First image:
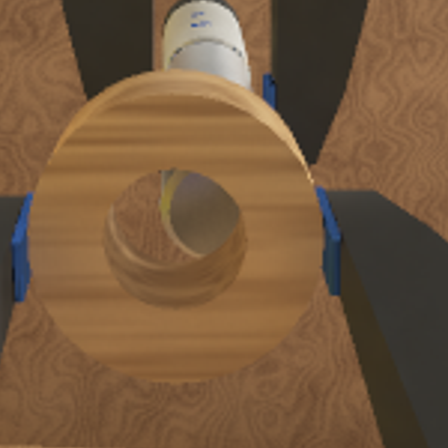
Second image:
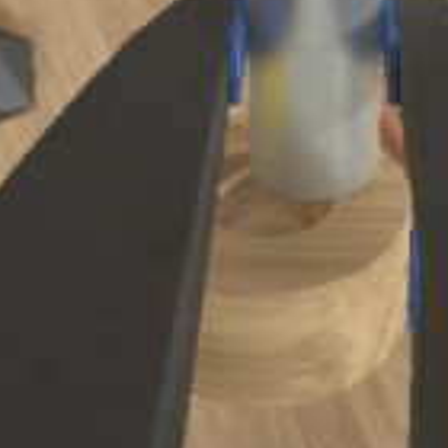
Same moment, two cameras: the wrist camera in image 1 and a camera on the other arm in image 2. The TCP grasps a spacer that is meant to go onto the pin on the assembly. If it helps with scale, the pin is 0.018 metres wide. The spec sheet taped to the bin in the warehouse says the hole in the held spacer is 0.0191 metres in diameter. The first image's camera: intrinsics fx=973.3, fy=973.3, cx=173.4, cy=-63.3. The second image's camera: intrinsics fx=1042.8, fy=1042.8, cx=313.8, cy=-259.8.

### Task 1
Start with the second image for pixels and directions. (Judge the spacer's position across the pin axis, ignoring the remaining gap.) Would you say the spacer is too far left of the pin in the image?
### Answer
Yes
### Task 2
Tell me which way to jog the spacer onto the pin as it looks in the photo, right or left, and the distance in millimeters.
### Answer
Right, 6.5 millimeters
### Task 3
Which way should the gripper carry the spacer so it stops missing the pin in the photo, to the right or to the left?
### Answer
It should carry it to the right.
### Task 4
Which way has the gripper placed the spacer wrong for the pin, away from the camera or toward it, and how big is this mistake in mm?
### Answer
Toward the camera, 2.9 mm.
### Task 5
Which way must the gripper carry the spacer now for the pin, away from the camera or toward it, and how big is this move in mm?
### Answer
Away from the camera, 2.9 mm.
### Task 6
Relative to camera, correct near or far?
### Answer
Far
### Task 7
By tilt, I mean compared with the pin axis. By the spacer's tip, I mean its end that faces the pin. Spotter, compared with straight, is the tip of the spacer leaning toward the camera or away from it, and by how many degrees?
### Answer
Away from the camera, 6°
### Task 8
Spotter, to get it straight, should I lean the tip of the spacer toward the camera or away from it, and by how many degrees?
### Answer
Toward the camera, 6°
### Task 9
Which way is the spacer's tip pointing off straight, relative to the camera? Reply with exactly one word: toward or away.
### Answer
away
